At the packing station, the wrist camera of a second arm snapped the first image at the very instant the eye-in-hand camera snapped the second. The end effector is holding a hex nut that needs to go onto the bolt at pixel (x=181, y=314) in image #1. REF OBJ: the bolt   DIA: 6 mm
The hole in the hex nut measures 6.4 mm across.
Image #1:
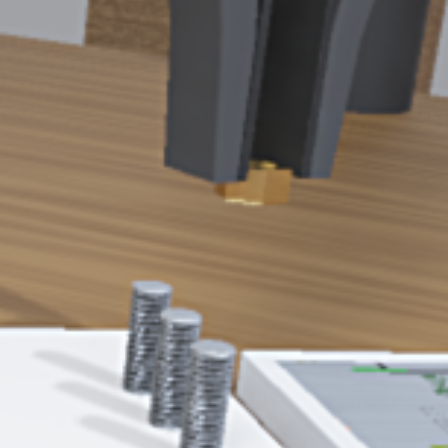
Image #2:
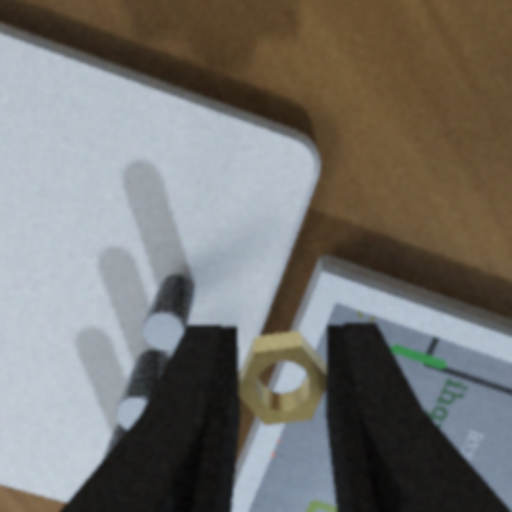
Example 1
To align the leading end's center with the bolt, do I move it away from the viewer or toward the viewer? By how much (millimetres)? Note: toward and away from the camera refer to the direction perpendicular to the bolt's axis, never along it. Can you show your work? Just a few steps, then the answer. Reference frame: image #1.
Image #1: leading end at [250, 198], bolt at [181, 314]
Image #2: leading end at [282, 369], bolt at [136, 414]
Let g be the gap along the axis, d the offset away from image #1's camera, and s the offset to the right in image #1
s ≈ 7.4 mm
In image #1 it looks 18.1 mm out along the axis: 0.96 g + 0.28 d - 0.01 s = 18.1
In image #2 it looks -10.5 mm out along the axis: 0.51 g - 0.81 d + 0.3 s = -10.5
Solving: g = 12.1 mm, d = 23.3 mm
=> 23.3 mm toward
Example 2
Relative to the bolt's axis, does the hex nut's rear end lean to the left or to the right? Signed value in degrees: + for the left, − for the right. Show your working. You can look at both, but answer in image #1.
Leading end at [250, 198]
10 mm back along its center line: [259, 130]
If it were straight, that would be at [259, 131]
The difference has a component of 0.4 px to the left
At about 6.93 px/mm, that's 0.4 / 6.93 = 0.1 mm
Its rear end leans asin(0.1 / 10) = 1° that way, so its leading end points to the right
=> 1
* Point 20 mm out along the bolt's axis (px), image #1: [199, 169]
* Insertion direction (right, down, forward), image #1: [-0.09, 0.93, 0.36]
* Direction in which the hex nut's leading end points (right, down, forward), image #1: [-0.09, 0.95, 0.31]
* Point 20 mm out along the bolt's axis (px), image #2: [107, 497]
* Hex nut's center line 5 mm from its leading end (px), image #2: [283, 386]
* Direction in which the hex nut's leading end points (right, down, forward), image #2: [-0.06, -0.31, 0.95]
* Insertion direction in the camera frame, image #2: [-0.04, -0.35, 0.94]
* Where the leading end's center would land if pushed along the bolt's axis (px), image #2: [281, 330]
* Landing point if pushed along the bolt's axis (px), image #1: [239, 277]
